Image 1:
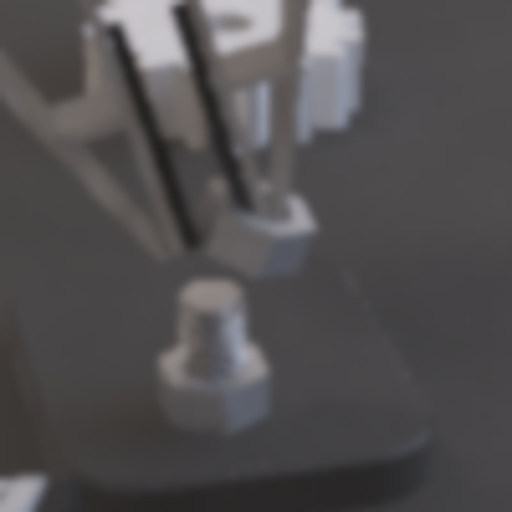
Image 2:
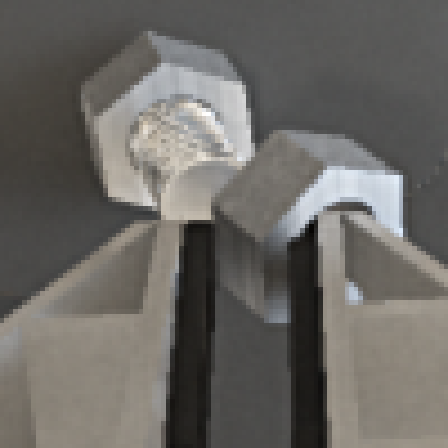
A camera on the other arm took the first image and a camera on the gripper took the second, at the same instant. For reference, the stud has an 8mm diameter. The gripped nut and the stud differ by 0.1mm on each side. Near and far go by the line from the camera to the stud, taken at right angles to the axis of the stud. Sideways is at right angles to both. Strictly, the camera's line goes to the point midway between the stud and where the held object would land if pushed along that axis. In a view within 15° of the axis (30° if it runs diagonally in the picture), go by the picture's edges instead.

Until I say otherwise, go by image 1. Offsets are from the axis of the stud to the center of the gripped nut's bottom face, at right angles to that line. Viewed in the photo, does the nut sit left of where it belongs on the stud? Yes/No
No
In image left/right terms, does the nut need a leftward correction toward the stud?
Yes
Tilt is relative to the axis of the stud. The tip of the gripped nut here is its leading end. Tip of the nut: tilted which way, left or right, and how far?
19.4° to the left
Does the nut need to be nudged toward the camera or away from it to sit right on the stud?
Toward it
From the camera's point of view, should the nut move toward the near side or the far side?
Toward the near side.
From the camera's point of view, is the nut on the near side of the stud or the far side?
The far side.
